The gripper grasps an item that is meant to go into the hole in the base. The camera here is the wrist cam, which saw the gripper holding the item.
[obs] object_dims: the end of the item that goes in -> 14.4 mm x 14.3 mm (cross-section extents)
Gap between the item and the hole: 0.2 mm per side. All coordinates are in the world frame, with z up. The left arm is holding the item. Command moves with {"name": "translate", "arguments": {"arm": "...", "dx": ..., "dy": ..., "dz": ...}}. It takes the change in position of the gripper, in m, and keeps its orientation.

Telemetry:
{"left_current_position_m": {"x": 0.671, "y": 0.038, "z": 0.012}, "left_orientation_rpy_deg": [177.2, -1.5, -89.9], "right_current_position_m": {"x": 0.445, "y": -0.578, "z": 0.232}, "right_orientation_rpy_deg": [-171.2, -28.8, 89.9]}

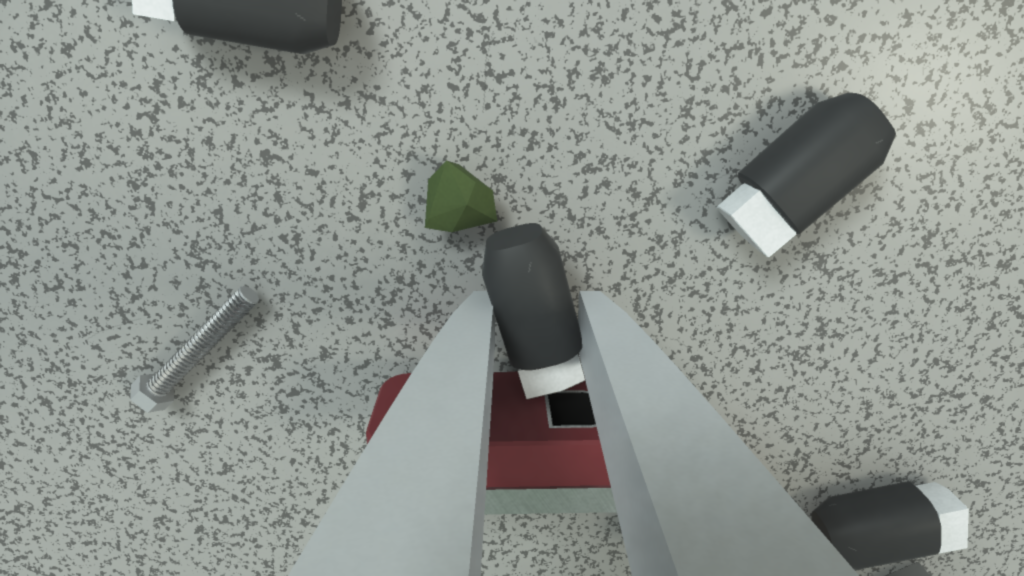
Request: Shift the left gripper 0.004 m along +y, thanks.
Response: {"name": "translate", "arguments": {"arm": "left", "dx": 0.000, "dy": 0.004, "dz": 0.000}}
